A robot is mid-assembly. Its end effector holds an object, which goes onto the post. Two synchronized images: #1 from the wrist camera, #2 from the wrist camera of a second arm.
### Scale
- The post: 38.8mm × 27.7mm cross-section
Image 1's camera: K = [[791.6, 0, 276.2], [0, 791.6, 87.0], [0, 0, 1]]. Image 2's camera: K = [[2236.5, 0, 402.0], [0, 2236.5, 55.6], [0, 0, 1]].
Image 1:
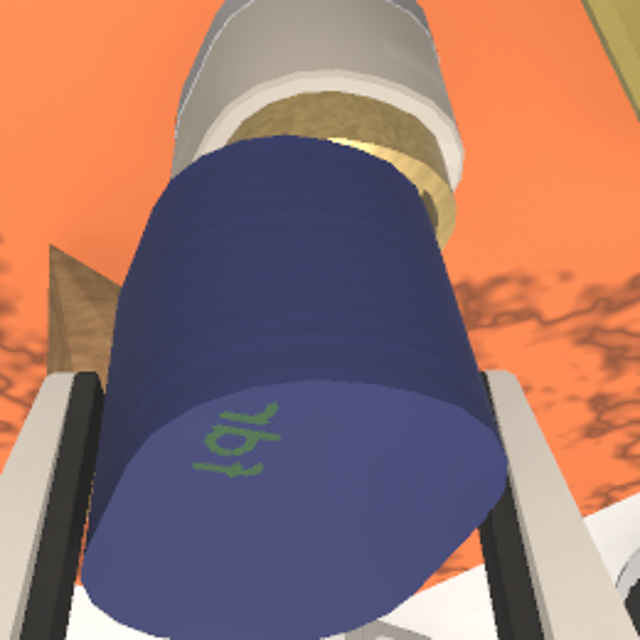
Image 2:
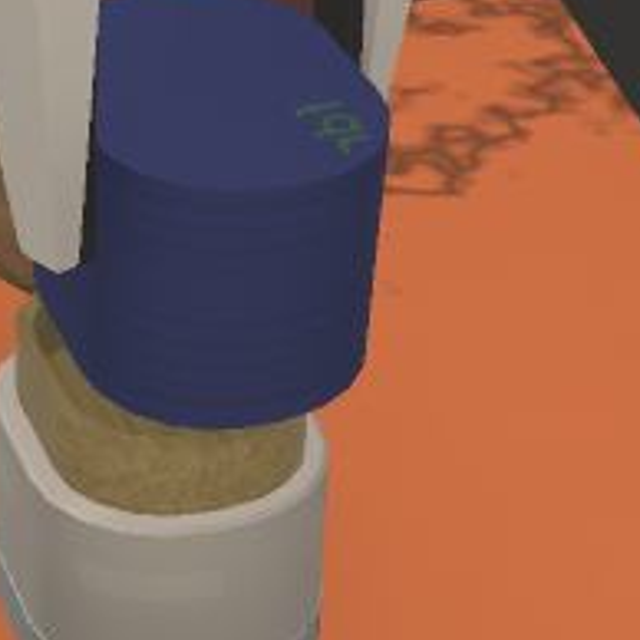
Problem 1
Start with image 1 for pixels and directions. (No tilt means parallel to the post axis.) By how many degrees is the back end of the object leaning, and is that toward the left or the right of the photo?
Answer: 3°, toward the right.
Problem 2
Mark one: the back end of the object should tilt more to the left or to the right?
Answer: left
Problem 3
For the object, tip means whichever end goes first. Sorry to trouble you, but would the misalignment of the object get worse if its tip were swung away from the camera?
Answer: Yes
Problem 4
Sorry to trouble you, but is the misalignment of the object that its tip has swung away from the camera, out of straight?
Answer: Yes
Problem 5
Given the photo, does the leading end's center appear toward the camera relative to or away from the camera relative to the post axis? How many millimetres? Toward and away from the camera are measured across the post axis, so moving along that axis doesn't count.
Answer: 0 mm
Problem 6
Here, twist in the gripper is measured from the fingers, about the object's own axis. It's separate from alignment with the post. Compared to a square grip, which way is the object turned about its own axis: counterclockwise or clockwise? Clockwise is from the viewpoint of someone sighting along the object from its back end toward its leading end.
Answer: Clockwise
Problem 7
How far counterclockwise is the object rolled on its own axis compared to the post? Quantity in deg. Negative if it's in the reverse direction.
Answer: 2
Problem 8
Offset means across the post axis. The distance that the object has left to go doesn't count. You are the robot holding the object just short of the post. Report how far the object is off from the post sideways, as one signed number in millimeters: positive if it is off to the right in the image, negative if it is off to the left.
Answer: -5 mm
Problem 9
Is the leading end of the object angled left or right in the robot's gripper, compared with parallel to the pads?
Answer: Left
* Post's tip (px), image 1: (312, 258)
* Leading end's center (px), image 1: (268, 280)
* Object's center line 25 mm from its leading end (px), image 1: (283, 490)
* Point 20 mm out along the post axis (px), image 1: (322, 417)
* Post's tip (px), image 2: (159, 350)
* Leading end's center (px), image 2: (197, 308)
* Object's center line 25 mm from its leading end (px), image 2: (210, 113)
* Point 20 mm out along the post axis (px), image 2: (164, 186)
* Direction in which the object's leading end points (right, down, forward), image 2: [-0.10, 0.87, 0.48]
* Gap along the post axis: 3 mm
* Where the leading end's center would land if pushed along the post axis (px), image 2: (196, 334)
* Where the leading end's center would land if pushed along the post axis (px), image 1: (268, 258)
